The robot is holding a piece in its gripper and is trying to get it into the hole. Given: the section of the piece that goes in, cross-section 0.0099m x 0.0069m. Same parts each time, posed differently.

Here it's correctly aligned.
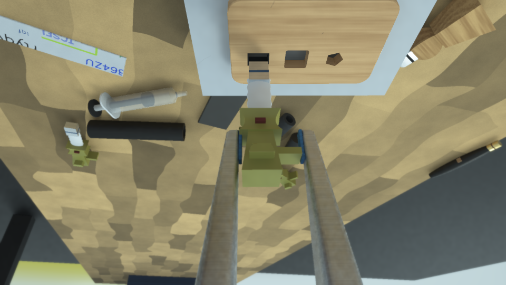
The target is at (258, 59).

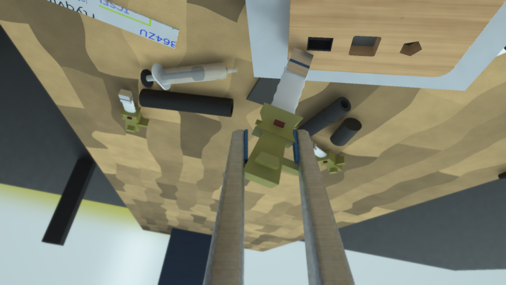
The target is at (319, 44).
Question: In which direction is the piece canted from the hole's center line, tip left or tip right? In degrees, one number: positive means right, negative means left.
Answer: 12

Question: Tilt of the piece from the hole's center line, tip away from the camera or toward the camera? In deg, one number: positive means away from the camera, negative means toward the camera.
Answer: -7

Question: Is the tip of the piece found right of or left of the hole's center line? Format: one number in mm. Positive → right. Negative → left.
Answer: -8

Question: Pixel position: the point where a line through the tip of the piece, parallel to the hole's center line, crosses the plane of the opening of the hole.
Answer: (302, 51)

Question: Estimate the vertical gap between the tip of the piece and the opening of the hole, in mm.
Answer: 2 mm

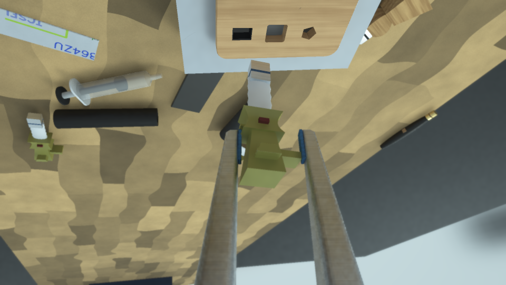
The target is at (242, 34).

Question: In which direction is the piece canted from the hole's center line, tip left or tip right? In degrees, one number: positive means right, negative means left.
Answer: 8

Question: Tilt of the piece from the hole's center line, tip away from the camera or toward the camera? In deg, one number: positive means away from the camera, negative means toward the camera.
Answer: 2

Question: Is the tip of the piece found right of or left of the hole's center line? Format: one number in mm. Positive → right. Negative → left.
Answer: 5

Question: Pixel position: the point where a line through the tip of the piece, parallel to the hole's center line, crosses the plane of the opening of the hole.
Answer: (250, 30)

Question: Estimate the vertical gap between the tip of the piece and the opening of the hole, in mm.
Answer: 29 mm

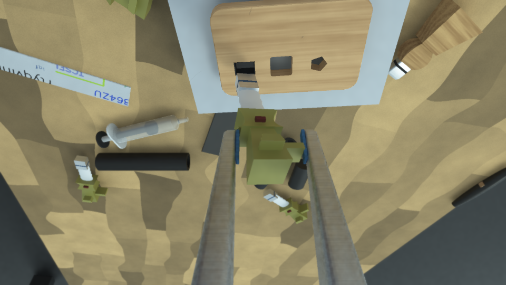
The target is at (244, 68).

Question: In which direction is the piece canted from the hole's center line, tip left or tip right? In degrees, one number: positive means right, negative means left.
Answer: -10

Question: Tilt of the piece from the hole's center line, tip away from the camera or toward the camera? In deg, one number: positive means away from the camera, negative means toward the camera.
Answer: 1

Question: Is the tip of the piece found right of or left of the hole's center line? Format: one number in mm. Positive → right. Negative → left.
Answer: 0

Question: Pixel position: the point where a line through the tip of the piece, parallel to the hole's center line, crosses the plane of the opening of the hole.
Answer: (245, 71)

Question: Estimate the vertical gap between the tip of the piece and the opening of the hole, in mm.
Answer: 7 mm

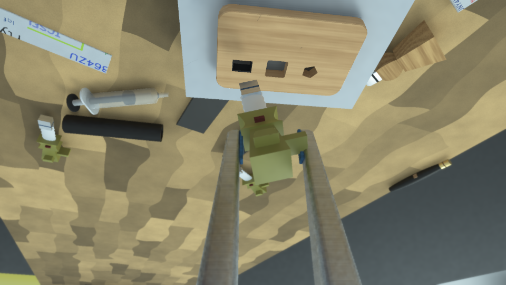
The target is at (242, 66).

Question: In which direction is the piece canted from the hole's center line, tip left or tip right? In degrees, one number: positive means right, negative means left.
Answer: -8

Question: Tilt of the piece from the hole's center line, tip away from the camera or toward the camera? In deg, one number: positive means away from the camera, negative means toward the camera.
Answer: 15

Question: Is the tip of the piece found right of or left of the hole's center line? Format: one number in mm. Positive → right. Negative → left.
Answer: 4

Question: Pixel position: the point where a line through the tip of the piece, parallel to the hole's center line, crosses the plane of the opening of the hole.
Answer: (248, 67)

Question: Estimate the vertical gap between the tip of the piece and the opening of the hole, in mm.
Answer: 16 mm

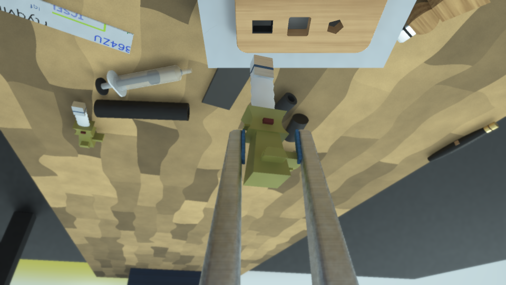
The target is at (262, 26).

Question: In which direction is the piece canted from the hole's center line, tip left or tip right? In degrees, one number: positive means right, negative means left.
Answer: 0

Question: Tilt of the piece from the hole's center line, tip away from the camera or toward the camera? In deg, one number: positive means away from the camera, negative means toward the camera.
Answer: -5

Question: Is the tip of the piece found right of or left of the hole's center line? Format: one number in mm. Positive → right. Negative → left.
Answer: -1

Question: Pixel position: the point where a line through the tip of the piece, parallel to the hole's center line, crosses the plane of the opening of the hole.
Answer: (260, 28)

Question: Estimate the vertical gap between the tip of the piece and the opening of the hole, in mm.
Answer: 26 mm

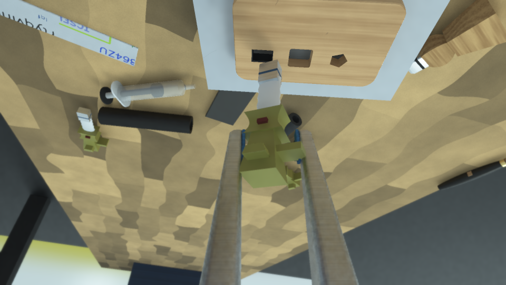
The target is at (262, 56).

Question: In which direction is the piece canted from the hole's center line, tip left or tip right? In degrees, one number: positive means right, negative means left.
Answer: 0

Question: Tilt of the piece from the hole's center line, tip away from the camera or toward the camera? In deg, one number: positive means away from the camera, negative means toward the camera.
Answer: 0

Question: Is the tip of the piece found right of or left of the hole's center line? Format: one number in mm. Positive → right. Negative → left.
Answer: 5

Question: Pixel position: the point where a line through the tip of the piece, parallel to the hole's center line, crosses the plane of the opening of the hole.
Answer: (271, 56)

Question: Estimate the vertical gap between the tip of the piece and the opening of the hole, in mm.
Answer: 7 mm

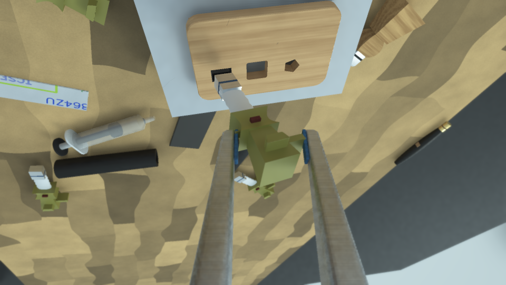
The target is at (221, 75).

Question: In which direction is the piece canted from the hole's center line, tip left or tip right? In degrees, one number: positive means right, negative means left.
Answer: -13

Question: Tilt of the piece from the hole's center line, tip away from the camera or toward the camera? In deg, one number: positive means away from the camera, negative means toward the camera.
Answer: 3

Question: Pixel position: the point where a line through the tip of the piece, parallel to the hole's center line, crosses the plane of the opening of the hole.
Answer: (220, 68)

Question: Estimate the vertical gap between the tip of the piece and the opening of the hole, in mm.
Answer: 9 mm
